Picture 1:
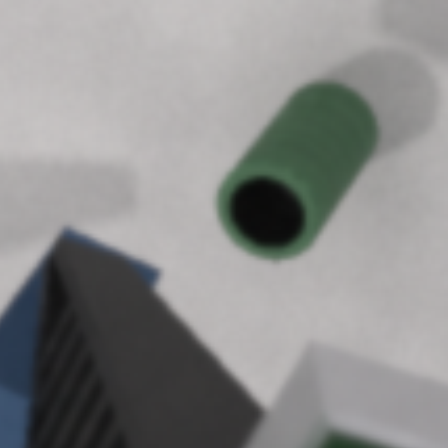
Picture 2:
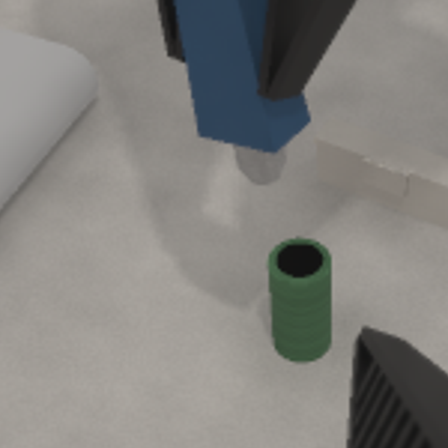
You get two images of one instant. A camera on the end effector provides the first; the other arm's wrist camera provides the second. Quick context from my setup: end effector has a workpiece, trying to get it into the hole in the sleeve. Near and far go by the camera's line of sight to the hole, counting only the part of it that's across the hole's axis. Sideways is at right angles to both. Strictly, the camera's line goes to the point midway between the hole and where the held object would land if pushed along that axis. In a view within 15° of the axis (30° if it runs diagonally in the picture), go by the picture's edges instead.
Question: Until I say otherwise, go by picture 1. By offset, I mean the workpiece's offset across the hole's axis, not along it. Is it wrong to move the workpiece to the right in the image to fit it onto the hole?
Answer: No

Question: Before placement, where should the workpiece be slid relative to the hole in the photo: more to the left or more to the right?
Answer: It should be slid more to the right.

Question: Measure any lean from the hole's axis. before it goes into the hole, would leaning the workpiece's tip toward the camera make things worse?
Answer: no
